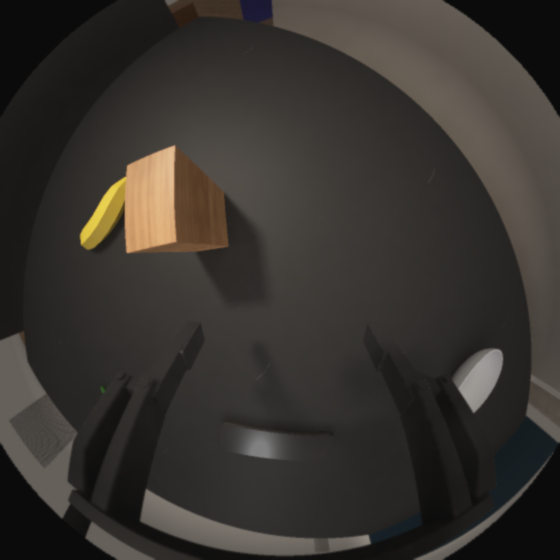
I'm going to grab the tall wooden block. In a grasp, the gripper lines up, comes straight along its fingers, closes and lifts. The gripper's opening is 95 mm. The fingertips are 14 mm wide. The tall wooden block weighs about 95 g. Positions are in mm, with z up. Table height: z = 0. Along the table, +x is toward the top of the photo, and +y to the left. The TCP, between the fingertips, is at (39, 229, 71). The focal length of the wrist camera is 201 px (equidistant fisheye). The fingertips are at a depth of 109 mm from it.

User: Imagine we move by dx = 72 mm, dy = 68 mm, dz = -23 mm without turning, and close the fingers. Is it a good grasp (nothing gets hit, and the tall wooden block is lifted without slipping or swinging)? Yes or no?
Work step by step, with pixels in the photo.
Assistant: Open fingertips: (135, 223) and (251, 211)
Their height above the table: 48 mm
Way in: clear.
The fingers overlap it by 47 mm from their tips.
Width at the pads: 35 mm
Once gripped, the pads press on it about 5° from head-on.
Weight: about 95 g
Center of mass: (185, 212)
The pads can hold that.
Answer: Yes

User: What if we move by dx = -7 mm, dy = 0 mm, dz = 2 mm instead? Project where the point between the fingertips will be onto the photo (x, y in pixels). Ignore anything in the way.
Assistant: (283, 347)

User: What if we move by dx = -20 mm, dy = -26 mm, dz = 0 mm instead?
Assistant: (327, 364)

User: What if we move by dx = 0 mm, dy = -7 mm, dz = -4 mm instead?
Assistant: (296, 331)

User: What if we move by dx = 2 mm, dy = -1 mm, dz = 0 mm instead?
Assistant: (284, 331)
